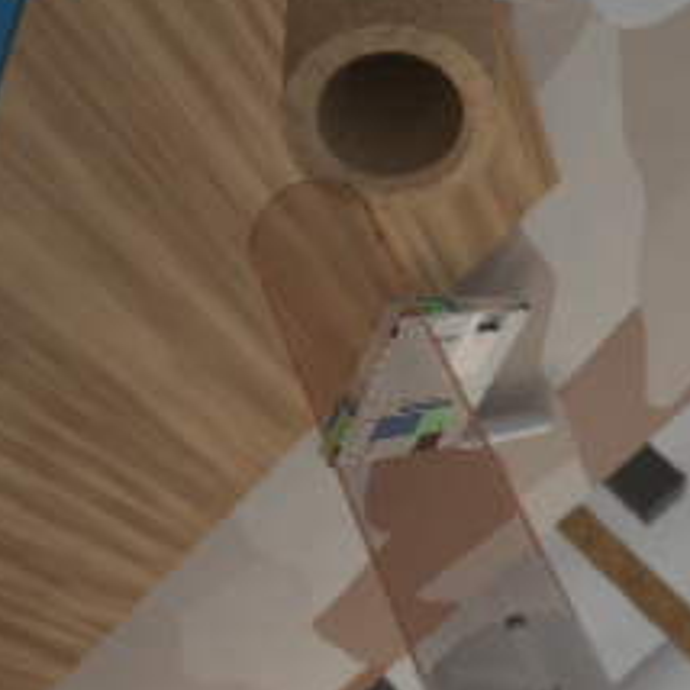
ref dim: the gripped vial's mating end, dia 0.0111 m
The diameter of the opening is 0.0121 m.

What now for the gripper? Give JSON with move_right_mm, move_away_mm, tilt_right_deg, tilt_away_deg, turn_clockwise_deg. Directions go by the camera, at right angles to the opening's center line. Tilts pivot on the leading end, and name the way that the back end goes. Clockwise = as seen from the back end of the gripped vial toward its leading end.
{"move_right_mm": 6.5, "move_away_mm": -7.4, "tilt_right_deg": -18, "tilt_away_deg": 8, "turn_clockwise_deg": 0}
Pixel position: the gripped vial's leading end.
(309, 231)
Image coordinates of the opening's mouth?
(390, 125)
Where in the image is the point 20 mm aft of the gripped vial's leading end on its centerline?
(381, 390)
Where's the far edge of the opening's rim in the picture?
(386, 184)
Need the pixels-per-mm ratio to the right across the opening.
12.3
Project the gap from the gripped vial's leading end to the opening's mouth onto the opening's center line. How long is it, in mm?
4.4 mm
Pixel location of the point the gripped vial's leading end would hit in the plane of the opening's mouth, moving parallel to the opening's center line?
(311, 194)
